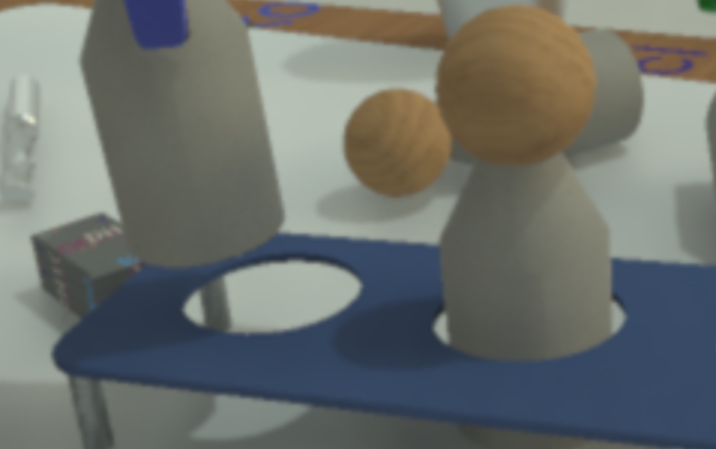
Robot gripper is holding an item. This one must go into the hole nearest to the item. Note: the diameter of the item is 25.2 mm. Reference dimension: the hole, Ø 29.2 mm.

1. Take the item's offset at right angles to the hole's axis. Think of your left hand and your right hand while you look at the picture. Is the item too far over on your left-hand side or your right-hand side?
It's too far over on the left-hand side.
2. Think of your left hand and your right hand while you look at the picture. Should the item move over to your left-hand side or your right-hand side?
It should move over to the right-hand side.
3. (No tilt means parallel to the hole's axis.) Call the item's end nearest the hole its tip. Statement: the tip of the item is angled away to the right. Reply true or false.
true
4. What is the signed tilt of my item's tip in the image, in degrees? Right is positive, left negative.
3°
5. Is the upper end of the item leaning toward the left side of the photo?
Yes
